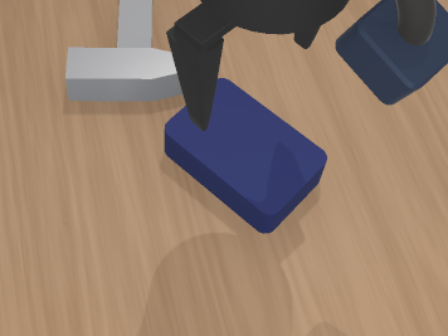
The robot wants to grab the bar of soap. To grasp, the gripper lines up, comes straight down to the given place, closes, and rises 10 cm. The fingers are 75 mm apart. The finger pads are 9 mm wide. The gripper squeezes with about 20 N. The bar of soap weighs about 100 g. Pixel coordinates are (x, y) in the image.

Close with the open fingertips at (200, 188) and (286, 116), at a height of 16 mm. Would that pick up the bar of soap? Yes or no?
Yes
